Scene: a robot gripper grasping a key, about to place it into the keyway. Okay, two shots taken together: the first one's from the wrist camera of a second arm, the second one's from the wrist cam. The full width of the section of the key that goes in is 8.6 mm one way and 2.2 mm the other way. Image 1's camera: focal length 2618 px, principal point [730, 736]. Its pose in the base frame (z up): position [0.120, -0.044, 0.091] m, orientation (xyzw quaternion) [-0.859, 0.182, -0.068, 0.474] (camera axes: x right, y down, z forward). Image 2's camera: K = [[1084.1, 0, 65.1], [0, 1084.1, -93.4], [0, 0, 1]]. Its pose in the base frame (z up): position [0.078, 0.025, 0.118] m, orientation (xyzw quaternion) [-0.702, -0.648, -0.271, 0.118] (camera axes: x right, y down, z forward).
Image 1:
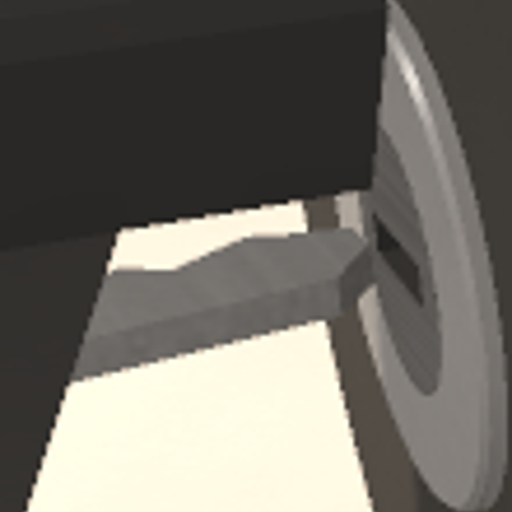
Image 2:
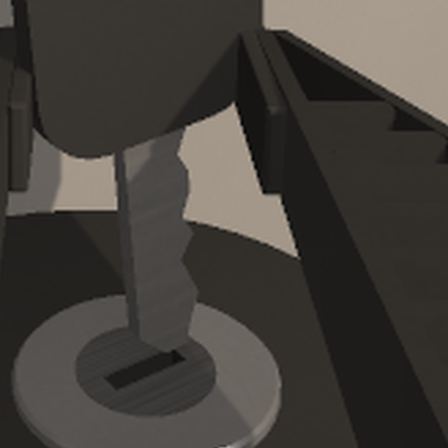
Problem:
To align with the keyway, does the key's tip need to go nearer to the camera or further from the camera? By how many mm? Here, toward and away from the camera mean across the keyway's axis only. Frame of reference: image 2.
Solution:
Nearer, 3.2 mm
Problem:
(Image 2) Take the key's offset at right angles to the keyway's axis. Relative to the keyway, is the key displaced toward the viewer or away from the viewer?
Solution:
Away from the viewer
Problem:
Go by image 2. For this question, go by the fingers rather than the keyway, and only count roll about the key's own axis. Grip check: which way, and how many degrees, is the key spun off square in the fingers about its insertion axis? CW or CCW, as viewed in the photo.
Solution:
CCW 31°
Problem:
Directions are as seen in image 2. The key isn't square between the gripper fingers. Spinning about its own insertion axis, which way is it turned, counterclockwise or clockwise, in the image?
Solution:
counterclockwise
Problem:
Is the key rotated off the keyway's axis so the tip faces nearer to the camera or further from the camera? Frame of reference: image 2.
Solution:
Further
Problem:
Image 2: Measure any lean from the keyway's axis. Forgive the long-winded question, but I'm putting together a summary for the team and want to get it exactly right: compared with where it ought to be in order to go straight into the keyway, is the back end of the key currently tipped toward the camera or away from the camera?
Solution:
Toward
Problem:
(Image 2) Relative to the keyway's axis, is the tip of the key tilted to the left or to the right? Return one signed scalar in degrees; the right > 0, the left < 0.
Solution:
4
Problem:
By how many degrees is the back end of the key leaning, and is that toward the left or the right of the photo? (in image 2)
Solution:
4°, toward the left.
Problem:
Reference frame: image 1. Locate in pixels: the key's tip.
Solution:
[363, 254]
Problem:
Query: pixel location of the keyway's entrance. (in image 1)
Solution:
[398, 259]
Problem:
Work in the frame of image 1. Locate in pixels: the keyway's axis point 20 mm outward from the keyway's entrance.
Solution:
[16, 336]
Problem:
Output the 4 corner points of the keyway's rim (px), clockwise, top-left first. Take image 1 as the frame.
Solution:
[372, 209], [419, 266], [425, 310], [378, 252]
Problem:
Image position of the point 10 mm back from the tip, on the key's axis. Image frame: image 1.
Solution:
[184, 297]
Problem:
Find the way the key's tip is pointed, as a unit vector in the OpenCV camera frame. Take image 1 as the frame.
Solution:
[0.88, -0.29, 0.36]
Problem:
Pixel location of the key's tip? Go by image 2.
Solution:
[170, 342]
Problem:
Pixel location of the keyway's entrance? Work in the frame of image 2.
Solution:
[145, 368]
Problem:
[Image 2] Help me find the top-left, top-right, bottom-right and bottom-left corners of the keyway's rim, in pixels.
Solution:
[103, 377], [172, 347], [186, 359], [116, 390]
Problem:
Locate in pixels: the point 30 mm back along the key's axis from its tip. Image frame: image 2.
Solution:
[150, 83]
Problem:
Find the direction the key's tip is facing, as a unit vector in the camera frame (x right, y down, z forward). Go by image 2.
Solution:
[0.09, 0.96, 0.28]
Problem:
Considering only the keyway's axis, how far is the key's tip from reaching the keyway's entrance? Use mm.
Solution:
0.9 mm
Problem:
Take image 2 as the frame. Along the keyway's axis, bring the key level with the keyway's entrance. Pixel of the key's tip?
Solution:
[170, 350]
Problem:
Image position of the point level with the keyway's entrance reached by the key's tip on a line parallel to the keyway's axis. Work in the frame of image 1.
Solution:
[380, 251]
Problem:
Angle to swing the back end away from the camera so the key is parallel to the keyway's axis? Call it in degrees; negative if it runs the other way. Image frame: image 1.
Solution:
5
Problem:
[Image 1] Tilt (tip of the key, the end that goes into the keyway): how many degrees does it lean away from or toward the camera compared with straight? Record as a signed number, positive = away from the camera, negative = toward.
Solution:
5°
